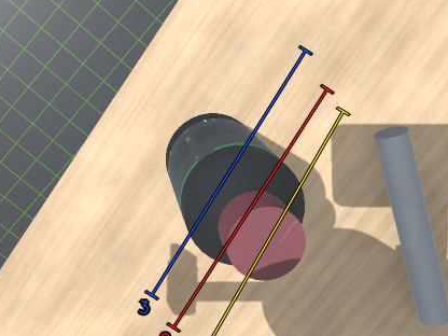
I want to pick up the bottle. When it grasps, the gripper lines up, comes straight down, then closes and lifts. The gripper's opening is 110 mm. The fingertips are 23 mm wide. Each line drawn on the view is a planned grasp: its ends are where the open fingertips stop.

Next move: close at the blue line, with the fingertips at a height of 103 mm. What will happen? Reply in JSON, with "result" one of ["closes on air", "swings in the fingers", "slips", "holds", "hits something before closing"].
{"result": "slips"}
